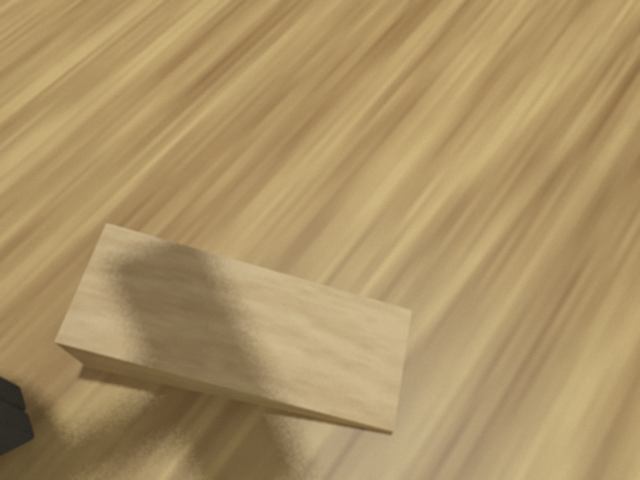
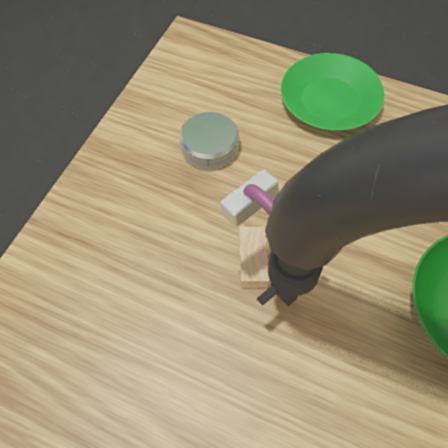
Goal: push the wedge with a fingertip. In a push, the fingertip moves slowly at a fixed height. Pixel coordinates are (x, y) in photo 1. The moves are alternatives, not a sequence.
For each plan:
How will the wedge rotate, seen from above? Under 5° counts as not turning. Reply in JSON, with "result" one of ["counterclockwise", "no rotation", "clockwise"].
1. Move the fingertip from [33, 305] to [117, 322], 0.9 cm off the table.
{"result": "no rotation"}
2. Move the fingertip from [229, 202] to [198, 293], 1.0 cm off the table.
{"result": "counterclockwise"}
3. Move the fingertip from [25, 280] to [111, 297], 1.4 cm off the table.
{"result": "no rotation"}
